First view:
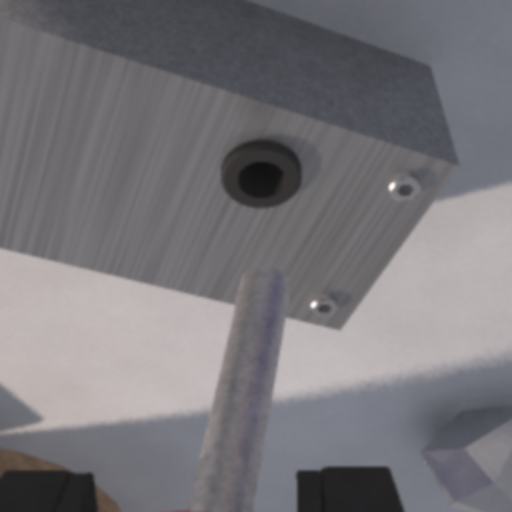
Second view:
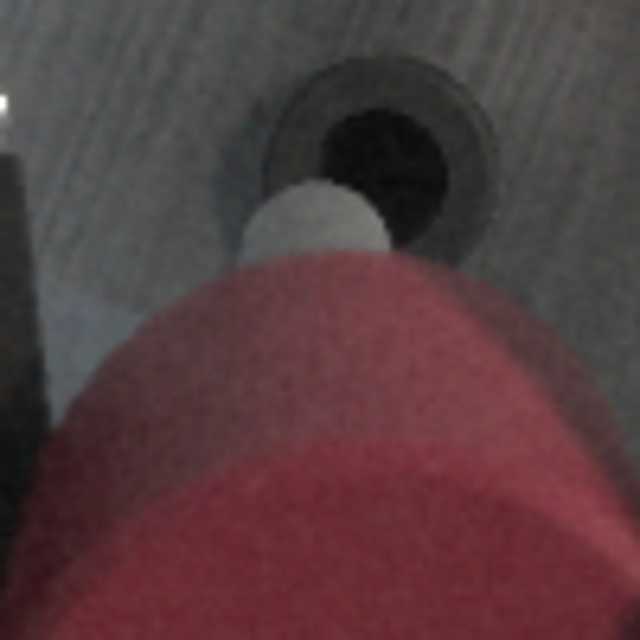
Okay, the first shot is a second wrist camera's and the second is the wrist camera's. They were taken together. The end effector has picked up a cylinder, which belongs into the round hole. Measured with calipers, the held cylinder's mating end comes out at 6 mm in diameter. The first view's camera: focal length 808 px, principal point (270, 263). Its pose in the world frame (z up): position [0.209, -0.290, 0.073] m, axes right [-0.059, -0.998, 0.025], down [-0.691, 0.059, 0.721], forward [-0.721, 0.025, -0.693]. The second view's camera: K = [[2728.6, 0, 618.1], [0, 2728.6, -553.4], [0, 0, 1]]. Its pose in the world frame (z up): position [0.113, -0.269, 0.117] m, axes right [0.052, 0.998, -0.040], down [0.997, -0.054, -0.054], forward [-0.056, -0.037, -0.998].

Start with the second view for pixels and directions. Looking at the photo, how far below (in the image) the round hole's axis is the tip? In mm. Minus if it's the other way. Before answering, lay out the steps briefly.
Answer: Tip at (314, 259), round hole at (378, 179)
Gap along the axis ≈ 18.1 mm
Pushed straight in, it lands at (374, 163)
Its miss has a component of 16.2 px toward the top of the picture
Scale that way ≈ 22.04 px/mm
Offset = 16.2 / 22.04 = 0.7 mm
So: -0.7

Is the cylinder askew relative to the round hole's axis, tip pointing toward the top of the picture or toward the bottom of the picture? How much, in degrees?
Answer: 0°

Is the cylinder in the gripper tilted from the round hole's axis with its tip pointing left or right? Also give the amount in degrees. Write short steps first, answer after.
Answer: Tip at (314, 259)
30 mm back along its center line: (333, 520)
If it were straight, that would be at (155, 516)
The difference has a component of 175.3 px right
At about 35.0 px/mm, that's 175.3 / 35.0 = 5.0 mm
Its rear end leans asin(5.0 / 30) = 10° that way, so its tip points left
So: 10° left
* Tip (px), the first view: (266, 284)
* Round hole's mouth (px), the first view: (261, 180)
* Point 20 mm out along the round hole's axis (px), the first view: (264, 292)
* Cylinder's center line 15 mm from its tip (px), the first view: (245, 388)
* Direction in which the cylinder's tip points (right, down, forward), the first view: [0.14, -0.71, 0.69]
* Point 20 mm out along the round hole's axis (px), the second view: (312, 290)
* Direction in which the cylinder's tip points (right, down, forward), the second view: [-0.13, 0.05, 0.99]
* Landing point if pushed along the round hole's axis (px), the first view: (263, 184)

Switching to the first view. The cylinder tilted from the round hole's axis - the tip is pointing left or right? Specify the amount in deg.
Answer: 10° right
